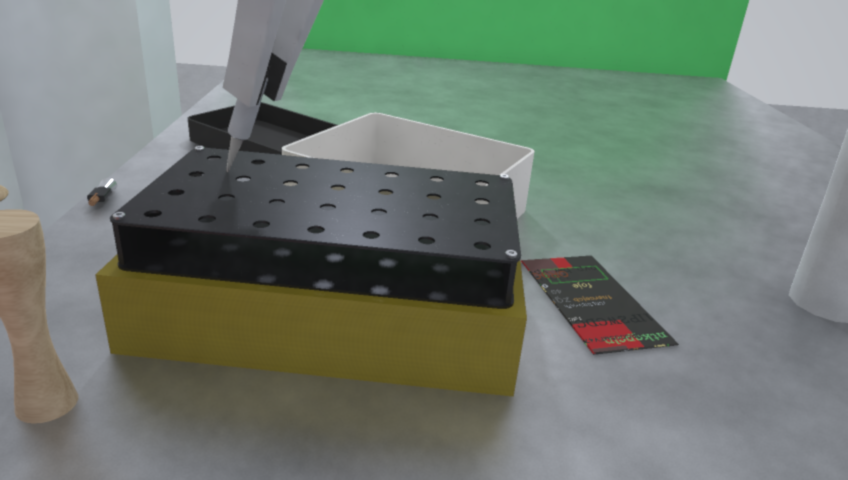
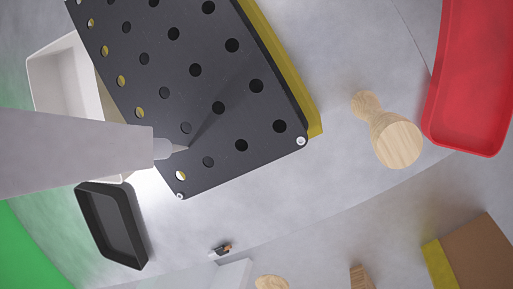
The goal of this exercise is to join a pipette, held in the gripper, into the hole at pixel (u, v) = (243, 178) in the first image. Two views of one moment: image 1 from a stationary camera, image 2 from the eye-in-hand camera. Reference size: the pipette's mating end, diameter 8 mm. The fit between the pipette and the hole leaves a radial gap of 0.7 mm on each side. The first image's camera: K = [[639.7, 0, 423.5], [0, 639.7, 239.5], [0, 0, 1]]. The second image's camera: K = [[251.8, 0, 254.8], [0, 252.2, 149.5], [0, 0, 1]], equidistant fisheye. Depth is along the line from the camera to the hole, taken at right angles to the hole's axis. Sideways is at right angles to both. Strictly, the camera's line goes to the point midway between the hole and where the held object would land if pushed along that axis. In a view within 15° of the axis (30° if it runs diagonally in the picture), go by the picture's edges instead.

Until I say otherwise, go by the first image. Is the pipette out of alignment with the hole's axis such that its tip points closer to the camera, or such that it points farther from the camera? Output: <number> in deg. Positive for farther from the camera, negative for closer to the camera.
14
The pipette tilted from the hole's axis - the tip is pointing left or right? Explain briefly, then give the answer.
Tip at [227, 171]
30 mm back along its center line: [239, 131]
If it were straight, that would be at [223, 125]
The difference has a component of 15.2 px right
At about 1.72 px/mm, that's 15.2 / 1.72 = 8.8 mm
Its rear end leans asin(8.8 / 30) = 17° that way, so its tip points left
Final answer: Left
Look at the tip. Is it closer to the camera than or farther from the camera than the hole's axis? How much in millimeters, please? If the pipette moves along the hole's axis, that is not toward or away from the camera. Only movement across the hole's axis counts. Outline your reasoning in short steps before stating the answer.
The first image: tip at [227, 171], hole at [243, 178]
The second image: tip at [187, 147], hole at [186, 127]
Let g be the gap along the axis, d the offset away from the first image's camera, and s the offset to the right in the first image
s ≈ -9.3 mm
In the first image it looks 4.9 mm out along the axis: 0.93 g + 0.37 d = 4.9
In the second image it looks 7.5 mm out along the axis: 0.54 g + 0.8 d + 0.25 s = 7.5
Solving: g = 0.5 mm, d = 11.9 mm
Final answer: 11.9 mm farther
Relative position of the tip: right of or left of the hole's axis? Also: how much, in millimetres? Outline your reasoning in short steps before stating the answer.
Tip at [227, 171], hole at [243, 178]
Gap along the axis ≈ 0.4 mm
Pushed straight in, it lands at [227, 171]
Its miss has a component of 15.5 px left
Scale that way ≈ 1.67 px/mm
Offset = 15.5 / 1.67 = 9.3 mm
Final answer: 9.3 mm left
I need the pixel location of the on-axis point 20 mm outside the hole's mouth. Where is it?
[241, 147]
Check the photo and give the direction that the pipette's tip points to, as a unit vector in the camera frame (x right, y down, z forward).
[-0.41, 0.74, 0.53]
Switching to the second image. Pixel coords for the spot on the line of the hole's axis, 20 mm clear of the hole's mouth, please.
[172, 137]
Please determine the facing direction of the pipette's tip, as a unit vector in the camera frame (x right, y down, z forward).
[0.28, -0.03, 0.96]
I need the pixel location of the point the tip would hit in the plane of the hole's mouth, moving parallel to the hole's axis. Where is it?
[187, 147]
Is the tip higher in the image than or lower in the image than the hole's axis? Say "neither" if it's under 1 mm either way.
Lower
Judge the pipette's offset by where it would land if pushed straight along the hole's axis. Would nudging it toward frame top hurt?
No
